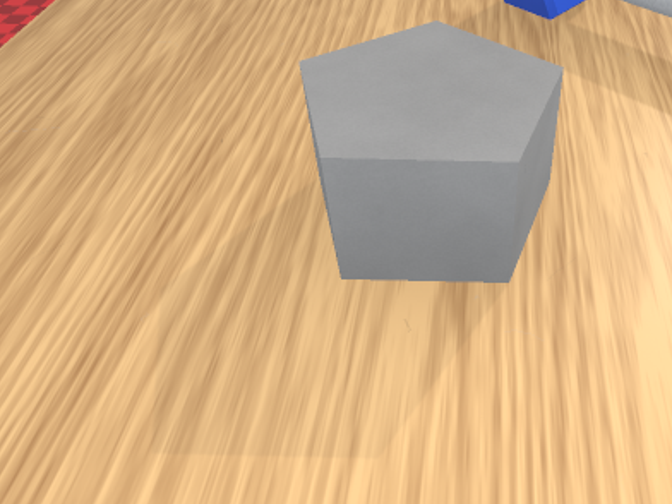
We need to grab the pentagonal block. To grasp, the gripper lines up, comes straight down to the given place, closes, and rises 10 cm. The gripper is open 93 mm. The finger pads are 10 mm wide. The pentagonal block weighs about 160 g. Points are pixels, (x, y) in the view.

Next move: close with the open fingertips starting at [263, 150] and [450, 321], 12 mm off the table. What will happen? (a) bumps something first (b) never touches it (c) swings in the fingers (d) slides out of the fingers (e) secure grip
d
